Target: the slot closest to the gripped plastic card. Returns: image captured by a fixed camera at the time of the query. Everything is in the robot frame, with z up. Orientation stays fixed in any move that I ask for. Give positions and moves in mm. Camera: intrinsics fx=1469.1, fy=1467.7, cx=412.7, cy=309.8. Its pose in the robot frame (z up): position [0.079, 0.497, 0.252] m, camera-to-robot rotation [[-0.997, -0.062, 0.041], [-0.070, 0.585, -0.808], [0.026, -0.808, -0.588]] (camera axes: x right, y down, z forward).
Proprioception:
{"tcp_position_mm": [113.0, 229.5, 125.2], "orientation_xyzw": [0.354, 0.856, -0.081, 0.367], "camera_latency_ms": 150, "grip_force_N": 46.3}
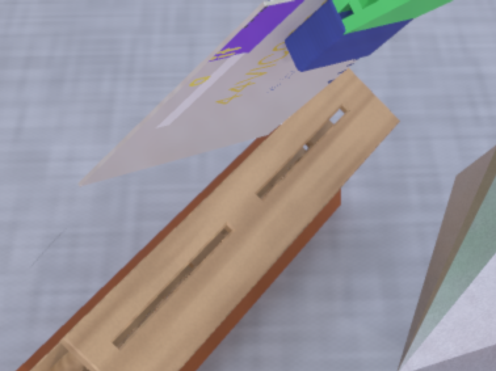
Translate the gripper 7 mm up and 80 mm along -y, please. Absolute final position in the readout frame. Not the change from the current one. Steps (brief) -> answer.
Now at [113.0, 229.5, 125.2]
Move by [0.0, -80.0, 7.0]
x: 113.0 + 0.0 = 113.0
y: 229.5 - 80.0 = 149.5
z: 125.2 + 7.0 = 132.2
=> [113.0, 149.5, 132.2]
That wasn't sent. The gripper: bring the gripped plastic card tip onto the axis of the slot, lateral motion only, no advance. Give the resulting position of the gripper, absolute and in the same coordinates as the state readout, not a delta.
[99.9, 240.6, 112.0]
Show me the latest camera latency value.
150 ms
